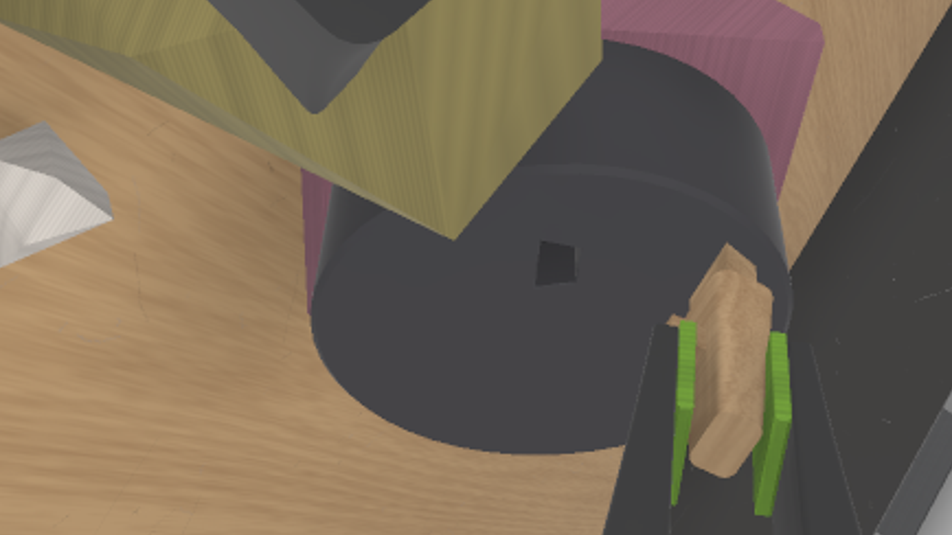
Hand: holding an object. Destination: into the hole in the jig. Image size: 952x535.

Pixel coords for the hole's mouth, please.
(557, 265)

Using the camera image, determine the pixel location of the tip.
(725, 277)

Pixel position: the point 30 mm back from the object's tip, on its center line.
(725, 411)

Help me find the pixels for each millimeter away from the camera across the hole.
3.6

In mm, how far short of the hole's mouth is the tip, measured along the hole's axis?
21.4 mm

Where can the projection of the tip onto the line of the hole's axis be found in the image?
(557, 374)

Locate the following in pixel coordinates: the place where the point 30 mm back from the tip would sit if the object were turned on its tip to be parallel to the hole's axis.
(747, 461)

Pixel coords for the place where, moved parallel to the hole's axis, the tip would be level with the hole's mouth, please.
(712, 170)

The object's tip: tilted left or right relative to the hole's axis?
right

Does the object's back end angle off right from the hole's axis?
no

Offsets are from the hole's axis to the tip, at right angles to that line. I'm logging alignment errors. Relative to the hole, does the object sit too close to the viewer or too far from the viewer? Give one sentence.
It sits too close to the viewer.

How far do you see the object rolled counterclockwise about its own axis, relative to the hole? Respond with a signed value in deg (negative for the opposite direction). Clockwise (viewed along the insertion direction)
-21

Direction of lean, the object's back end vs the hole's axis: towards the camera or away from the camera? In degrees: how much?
towards, 19 deg

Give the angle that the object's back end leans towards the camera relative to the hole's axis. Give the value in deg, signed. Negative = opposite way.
19

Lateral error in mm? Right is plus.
26.8 mm

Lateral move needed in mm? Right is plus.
-26.8 mm
